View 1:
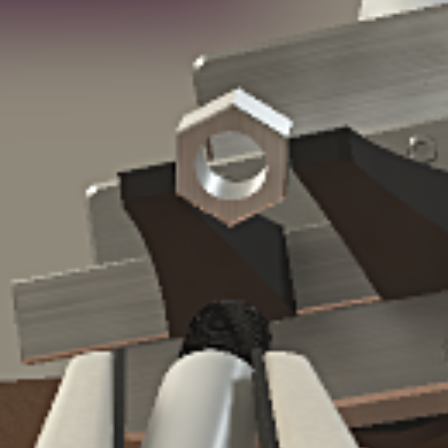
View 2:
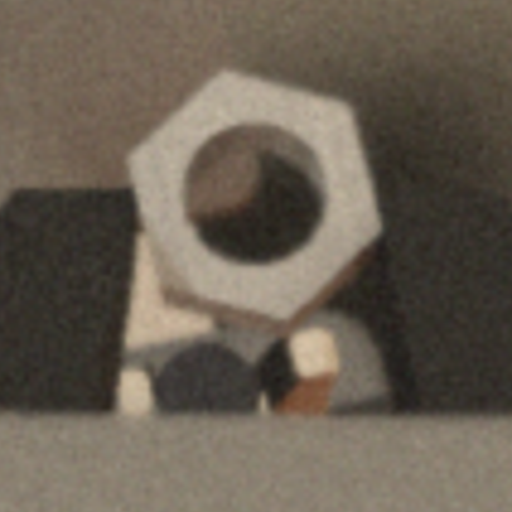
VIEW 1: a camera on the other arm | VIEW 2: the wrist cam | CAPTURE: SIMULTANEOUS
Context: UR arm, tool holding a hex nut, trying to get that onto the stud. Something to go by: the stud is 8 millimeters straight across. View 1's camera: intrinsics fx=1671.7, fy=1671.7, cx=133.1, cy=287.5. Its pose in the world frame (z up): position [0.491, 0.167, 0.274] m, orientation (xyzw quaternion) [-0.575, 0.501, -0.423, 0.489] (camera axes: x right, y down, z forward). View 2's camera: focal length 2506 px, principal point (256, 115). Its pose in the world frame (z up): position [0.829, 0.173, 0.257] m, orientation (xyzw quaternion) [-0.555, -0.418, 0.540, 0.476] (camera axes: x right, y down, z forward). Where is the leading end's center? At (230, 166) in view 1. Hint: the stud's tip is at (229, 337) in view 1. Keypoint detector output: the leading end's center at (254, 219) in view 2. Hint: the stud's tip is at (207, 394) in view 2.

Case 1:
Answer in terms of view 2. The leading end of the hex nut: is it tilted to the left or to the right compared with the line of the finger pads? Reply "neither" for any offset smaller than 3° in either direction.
neither
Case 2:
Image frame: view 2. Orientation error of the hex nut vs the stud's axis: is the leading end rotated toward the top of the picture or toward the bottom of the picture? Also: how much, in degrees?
0°
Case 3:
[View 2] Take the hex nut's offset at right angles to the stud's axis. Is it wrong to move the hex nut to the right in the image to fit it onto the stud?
Yes
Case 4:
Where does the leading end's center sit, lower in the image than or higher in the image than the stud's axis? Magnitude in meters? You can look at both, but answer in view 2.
Higher, 0.0044 m
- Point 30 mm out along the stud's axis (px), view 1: (259, 229)
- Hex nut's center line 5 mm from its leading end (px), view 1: (235, 153)
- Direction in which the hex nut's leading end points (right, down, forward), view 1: [-0.16, 0.36, -0.92]
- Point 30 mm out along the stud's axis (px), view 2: (199, 326)
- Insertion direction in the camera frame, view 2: [0.00, 0.25, 0.97]
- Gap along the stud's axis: 0.0418 m
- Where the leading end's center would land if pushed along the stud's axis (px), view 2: (254, 336)
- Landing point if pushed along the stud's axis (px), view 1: (182, 300)
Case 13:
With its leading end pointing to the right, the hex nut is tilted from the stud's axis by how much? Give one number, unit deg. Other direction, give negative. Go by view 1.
0
